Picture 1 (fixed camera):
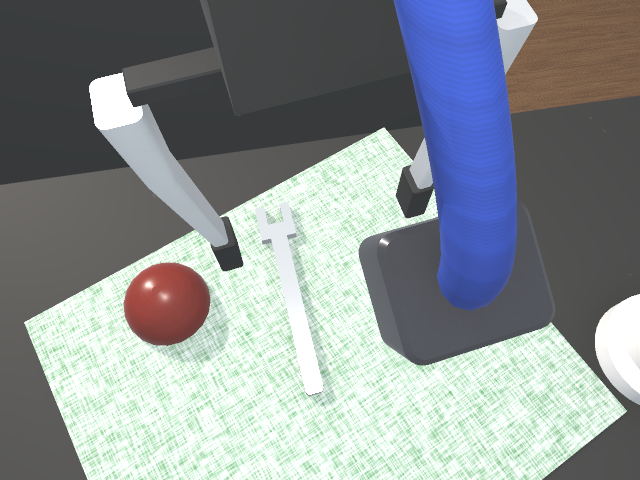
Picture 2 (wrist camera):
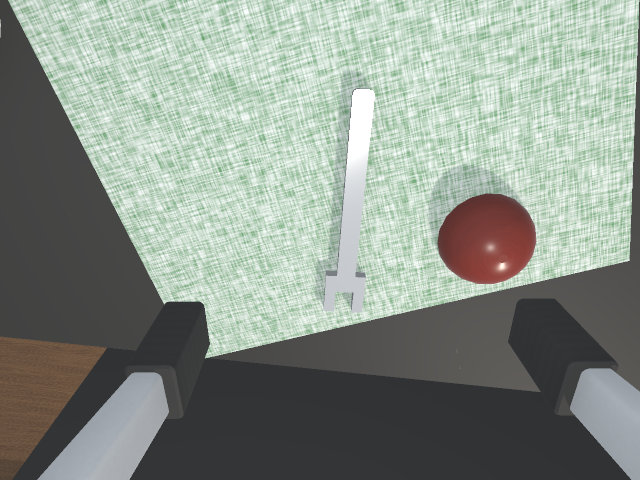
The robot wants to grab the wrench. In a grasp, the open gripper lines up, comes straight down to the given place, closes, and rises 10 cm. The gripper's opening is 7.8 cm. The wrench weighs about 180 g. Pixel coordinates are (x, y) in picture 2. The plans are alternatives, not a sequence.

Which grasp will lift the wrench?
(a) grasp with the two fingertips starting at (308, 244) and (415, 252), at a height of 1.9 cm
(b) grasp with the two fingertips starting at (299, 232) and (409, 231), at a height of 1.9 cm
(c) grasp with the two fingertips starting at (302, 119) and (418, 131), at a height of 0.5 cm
(c)

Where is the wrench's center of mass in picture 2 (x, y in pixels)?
(350, 221)
